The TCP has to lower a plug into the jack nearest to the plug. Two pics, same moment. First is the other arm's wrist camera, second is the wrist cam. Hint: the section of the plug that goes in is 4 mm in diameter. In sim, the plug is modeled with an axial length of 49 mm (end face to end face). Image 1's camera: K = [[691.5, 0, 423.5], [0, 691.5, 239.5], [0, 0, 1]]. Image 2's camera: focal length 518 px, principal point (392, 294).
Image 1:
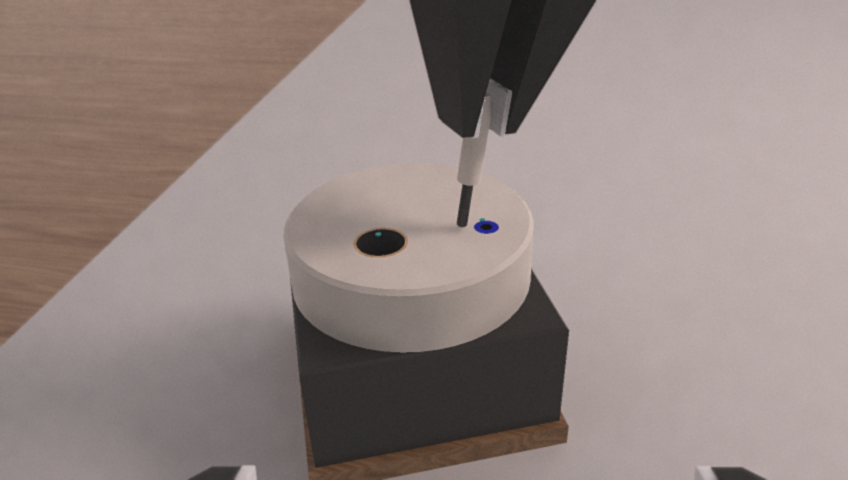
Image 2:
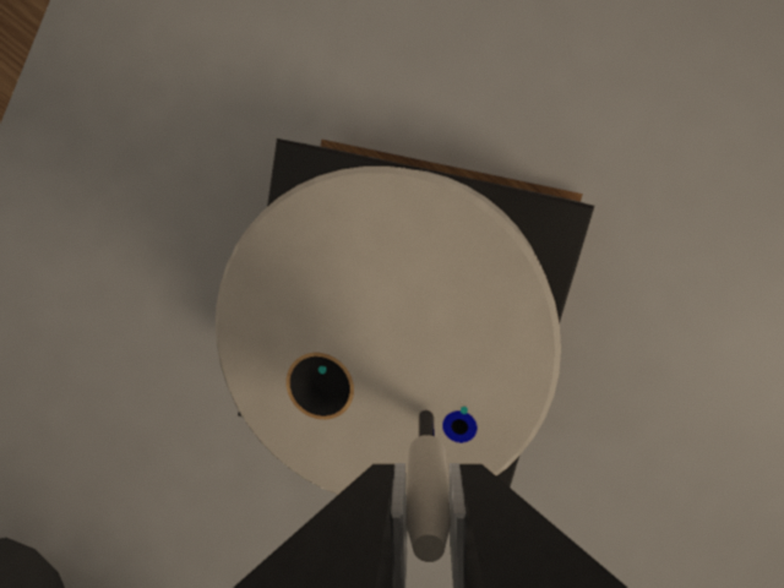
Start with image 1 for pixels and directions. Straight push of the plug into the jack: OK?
No. Tilt the plug's back end 8° left and 4° towards the camera, pivoting on its tip. Shift the plug 9.0 mm right and 1.5 mm away from the camera. Then guide it straight in.
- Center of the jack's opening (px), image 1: (486, 227)
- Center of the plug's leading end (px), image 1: (461, 225)
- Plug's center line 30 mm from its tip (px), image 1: (473, 148)
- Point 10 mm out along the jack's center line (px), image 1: (486, 203)
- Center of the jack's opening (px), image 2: (459, 426)
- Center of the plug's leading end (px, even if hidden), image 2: (426, 416)
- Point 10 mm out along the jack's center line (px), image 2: (456, 445)
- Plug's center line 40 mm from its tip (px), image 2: (428, 513)
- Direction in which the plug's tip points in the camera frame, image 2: [0.06, -0.22, 0.97]
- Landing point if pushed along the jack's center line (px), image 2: (427, 413)
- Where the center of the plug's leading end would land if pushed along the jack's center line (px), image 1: (461, 229)
